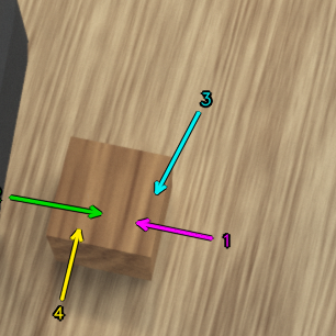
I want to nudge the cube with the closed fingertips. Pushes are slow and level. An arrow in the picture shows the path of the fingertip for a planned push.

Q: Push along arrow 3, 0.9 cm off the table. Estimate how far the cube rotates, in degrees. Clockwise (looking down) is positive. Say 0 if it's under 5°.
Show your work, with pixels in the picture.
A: The push goes from (198, 113) to (156, 192).
In the picture, it goes mostly down.
The center of mass is at (112, 210). Projected to the push's height, it's at (113, 218).
The push's line passes right of the center of mass.
Pushing down, right of the center of mass, turns it clockwise.
Answer: 24
